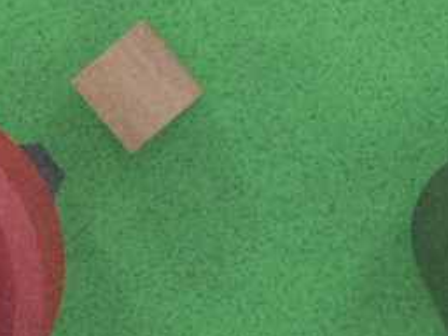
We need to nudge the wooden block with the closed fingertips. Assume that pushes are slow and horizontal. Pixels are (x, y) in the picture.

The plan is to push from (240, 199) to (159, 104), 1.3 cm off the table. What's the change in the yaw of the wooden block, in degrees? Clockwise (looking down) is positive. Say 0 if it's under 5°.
0
